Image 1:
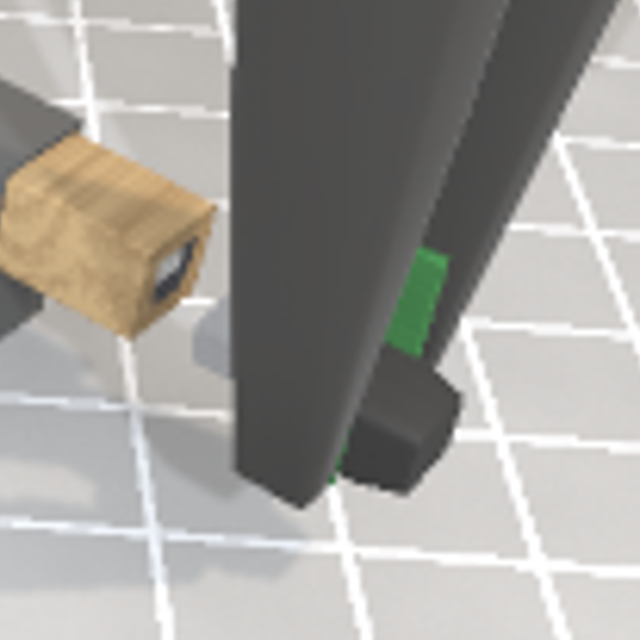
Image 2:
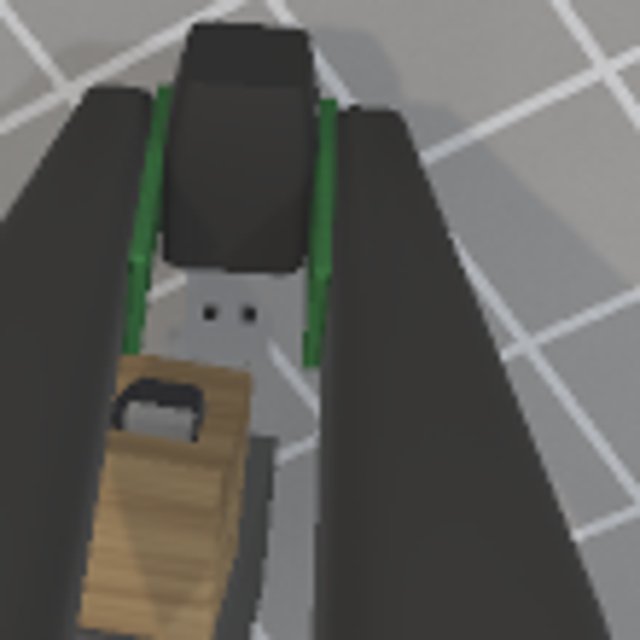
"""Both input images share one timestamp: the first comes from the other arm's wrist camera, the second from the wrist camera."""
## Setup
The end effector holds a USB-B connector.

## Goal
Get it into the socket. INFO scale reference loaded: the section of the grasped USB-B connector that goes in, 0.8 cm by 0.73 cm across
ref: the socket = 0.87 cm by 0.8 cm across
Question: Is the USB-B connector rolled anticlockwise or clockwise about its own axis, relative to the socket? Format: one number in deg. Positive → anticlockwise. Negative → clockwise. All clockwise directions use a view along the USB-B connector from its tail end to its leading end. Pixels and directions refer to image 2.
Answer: +8.4

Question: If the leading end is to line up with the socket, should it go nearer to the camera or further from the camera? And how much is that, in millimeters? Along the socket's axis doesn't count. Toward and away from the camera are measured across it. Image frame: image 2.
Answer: Further, 0.7 mm

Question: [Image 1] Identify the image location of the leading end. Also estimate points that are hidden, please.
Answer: [208, 328]

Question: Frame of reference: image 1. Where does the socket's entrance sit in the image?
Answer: [172, 273]

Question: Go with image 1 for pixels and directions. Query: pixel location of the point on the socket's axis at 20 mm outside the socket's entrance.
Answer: [308, 345]

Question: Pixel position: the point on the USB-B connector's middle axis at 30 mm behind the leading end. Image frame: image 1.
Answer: [425, 441]

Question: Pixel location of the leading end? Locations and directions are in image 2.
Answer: [228, 337]

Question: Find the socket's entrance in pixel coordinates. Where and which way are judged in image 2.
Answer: [160, 407]

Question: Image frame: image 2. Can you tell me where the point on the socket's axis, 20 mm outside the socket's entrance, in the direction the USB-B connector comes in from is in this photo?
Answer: [172, 235]

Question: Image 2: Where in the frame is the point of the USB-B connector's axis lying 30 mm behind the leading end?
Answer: [247, 64]

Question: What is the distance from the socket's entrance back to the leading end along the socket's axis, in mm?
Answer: 9.3 mm

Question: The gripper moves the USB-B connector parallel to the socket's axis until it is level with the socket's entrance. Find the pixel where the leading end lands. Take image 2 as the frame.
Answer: [221, 415]

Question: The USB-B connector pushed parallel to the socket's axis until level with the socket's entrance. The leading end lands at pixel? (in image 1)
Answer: [146, 294]
